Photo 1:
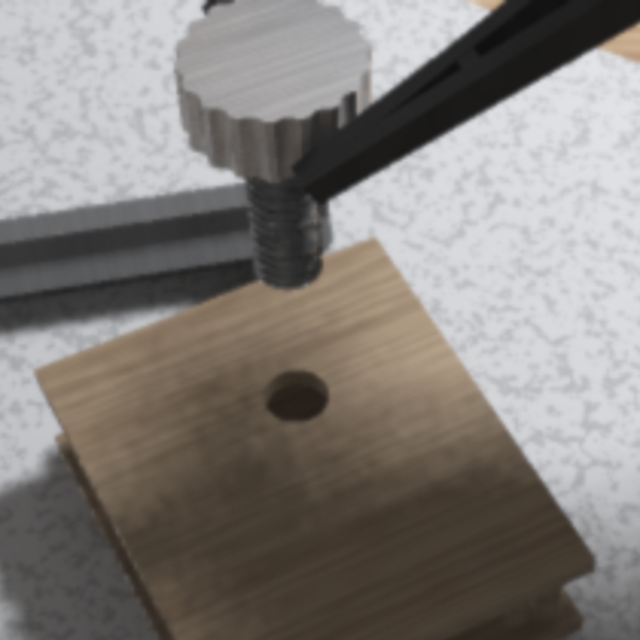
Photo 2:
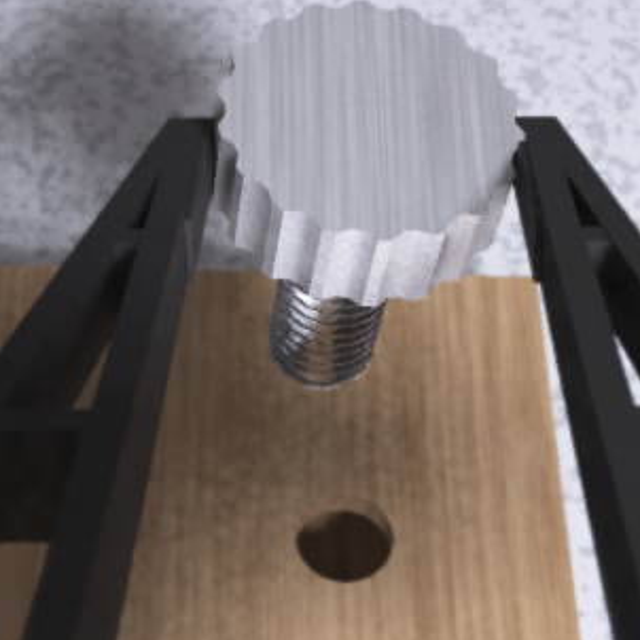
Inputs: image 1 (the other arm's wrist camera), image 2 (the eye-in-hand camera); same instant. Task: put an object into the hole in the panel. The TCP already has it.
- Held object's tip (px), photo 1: (288, 266)
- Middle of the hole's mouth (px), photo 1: (296, 396)
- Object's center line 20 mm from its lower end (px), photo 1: (281, 169)
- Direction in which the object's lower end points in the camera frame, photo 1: [0.00, 0.50, 0.87]
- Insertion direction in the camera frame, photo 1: [0.00, 0.45, 0.89]
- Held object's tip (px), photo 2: (320, 346)
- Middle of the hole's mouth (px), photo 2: (344, 537)
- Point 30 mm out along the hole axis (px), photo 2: (364, 415)
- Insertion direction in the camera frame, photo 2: [-0.10, 0.62, 0.77]
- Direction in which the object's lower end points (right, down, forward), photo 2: [-0.16, 0.60, 0.78]
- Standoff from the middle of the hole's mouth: 41 mm
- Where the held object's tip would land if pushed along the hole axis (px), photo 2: (298, 524)
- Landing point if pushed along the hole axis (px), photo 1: (301, 421)

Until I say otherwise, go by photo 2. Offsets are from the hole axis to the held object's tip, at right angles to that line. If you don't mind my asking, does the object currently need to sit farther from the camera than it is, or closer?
closer

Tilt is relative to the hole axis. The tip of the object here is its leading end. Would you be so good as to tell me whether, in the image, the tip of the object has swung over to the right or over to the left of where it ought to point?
It has swung 3° over to the left.

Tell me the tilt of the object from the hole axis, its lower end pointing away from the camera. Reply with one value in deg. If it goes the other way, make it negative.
+1

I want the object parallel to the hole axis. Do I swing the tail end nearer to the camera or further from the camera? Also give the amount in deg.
1° further

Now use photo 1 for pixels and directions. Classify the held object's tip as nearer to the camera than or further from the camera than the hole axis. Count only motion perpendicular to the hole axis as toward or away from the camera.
Nearer

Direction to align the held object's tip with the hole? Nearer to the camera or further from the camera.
Further
